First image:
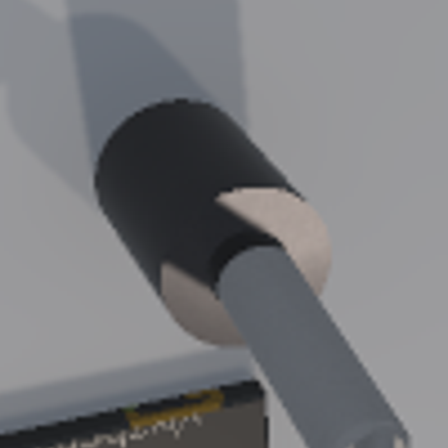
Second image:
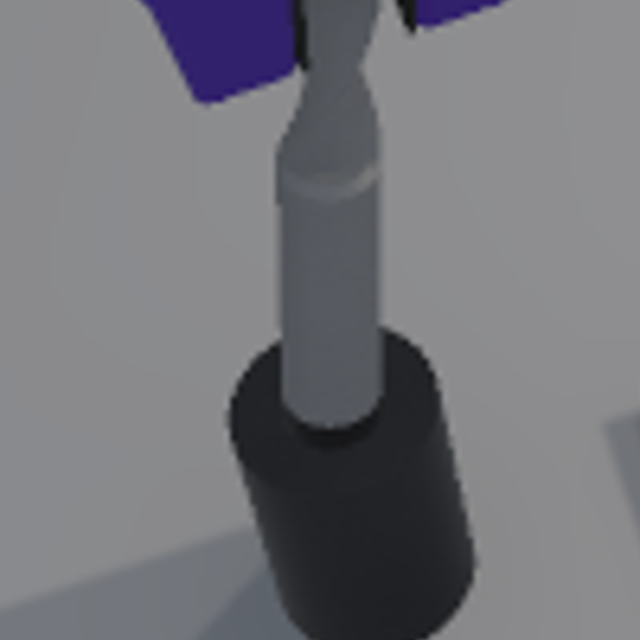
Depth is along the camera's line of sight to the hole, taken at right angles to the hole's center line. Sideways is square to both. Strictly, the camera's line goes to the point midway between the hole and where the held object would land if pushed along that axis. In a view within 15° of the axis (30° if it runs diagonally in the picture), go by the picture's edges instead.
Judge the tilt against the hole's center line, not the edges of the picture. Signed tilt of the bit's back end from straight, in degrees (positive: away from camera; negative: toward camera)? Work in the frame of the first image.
+8°

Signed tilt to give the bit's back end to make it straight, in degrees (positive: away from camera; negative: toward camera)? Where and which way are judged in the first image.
-8°
